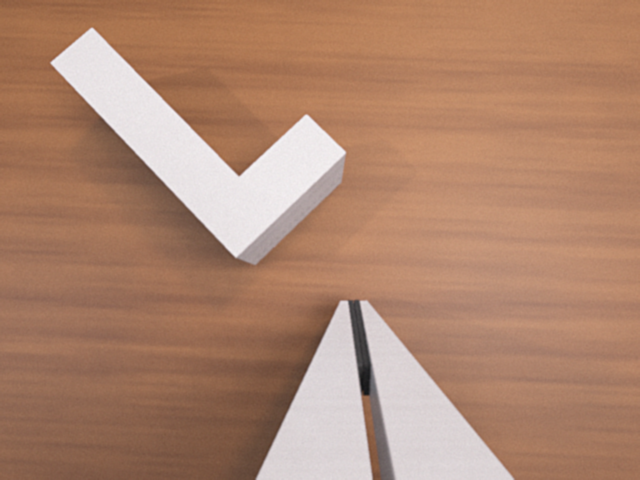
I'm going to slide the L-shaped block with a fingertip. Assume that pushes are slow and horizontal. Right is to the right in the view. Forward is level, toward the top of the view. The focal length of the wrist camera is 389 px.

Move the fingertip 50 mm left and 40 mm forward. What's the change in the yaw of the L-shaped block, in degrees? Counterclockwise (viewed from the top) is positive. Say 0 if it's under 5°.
-11

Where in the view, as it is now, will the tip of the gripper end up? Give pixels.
(213, 199)

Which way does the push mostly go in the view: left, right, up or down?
left

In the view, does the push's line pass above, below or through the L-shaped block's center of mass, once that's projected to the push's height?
Below it

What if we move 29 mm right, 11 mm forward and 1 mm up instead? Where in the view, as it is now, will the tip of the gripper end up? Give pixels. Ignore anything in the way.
(436, 279)

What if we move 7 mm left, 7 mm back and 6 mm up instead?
(334, 335)

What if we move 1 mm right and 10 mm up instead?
(357, 314)
